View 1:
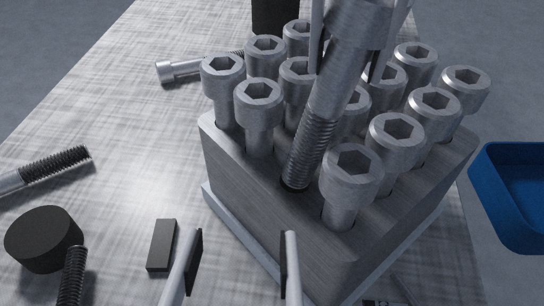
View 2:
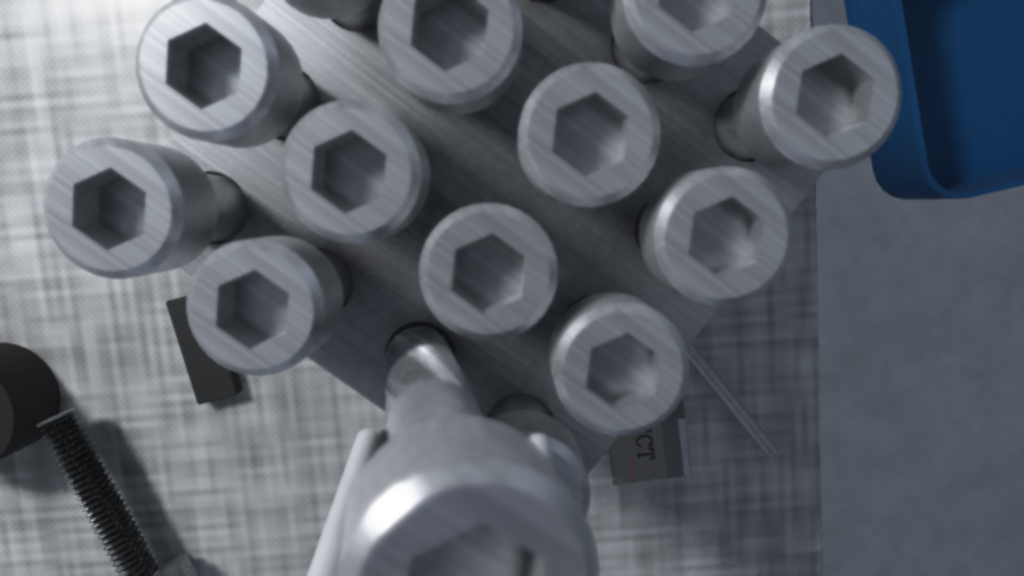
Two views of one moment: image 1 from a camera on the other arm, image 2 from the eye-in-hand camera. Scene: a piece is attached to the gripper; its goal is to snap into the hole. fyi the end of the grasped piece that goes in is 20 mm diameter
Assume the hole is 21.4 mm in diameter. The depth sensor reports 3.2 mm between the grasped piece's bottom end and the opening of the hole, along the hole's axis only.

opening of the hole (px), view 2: (420, 356)
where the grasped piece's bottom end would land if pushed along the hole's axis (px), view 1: (295, 180)
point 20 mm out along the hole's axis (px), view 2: (410, 372)
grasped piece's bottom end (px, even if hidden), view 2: (418, 358)
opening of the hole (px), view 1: (295, 180)
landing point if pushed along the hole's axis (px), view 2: (420, 356)
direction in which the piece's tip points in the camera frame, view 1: [-0.19, 0.62, 0.76]
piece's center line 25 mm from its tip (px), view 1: (305, 153)
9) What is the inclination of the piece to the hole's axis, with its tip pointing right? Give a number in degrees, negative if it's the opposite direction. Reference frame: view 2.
-10
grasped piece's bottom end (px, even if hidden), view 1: (295, 177)
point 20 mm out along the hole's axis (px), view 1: (297, 160)
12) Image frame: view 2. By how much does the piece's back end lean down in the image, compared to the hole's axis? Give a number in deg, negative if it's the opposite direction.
0
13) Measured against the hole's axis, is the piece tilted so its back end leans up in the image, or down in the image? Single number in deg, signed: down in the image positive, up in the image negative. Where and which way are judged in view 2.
0
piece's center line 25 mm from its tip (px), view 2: (423, 379)
